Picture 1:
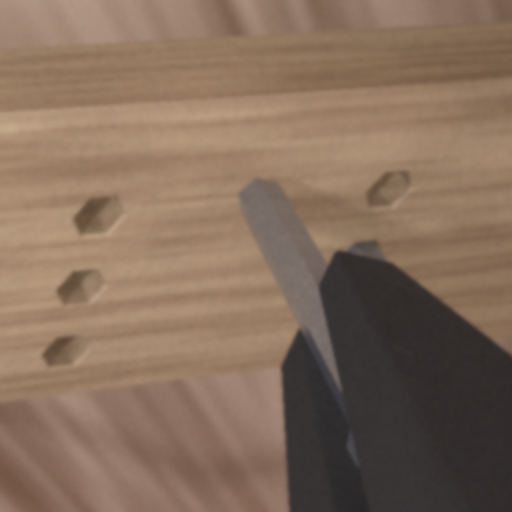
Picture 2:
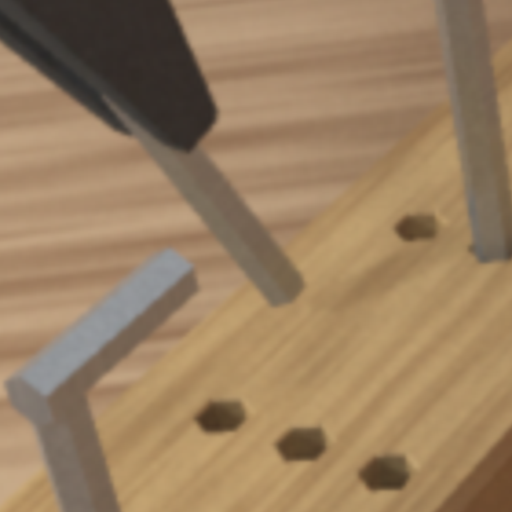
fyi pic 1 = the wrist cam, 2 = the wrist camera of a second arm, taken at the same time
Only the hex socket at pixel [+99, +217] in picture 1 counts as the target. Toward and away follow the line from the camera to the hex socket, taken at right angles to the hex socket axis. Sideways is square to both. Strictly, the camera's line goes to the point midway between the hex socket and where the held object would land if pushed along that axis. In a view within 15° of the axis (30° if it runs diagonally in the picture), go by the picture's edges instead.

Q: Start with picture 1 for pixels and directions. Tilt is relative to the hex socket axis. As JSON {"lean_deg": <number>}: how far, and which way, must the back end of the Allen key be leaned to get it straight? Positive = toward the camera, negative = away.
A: {"lean_deg": -20}

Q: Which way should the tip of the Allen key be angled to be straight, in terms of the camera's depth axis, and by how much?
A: Toward the camera, 20°

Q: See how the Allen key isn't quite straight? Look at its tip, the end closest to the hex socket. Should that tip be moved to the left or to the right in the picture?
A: Left

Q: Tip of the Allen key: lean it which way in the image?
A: Left

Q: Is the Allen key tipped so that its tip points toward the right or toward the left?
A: Its tip points toward the right.

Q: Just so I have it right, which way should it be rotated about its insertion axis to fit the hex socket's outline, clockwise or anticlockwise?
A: Anticlockwise

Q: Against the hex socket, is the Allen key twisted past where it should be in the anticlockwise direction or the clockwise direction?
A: clockwise

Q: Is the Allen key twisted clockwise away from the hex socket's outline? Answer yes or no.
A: Yes

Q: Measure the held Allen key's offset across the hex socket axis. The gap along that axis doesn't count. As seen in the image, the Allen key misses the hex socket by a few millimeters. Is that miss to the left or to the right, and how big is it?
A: To the right, 13.6 mm

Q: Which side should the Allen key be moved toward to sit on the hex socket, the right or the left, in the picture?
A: left

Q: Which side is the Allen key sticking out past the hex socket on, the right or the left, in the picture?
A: right
